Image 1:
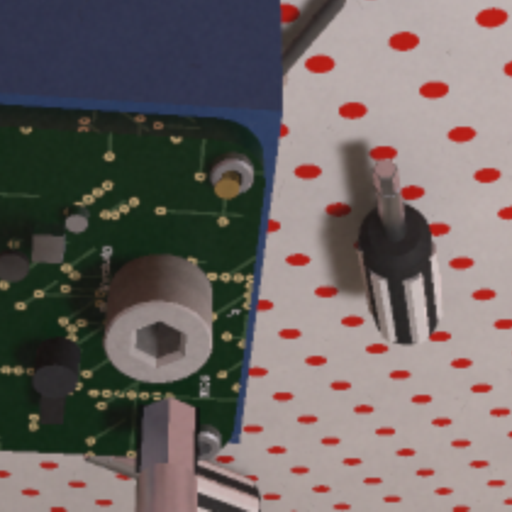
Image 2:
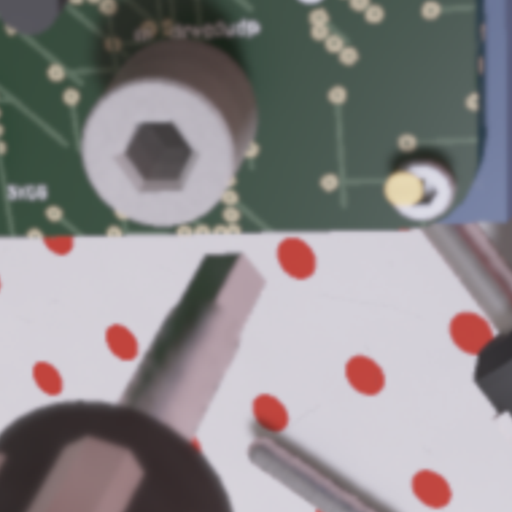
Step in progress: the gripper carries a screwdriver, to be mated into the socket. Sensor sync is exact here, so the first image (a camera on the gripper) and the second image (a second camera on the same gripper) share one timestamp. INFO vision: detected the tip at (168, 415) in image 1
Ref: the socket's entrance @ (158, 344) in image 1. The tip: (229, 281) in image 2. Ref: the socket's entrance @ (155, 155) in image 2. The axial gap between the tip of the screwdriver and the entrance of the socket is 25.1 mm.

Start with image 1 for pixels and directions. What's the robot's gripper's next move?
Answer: Turn the screwdriver 3° clockwise, as seen from its back end. Move the screwdriver 1.9 mm left and 14.7 mm farther from the camera. Then guide it straight in.
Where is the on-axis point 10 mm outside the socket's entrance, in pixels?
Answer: (155, 399)
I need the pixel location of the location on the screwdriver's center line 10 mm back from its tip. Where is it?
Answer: (166, 484)
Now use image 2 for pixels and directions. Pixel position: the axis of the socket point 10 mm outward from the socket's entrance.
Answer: (128, 198)
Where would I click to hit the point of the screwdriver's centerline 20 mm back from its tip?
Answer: (170, 391)
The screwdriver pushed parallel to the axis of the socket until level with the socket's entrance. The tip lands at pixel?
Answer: (294, 162)
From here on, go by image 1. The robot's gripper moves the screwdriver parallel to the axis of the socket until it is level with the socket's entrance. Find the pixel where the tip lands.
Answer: (173, 271)
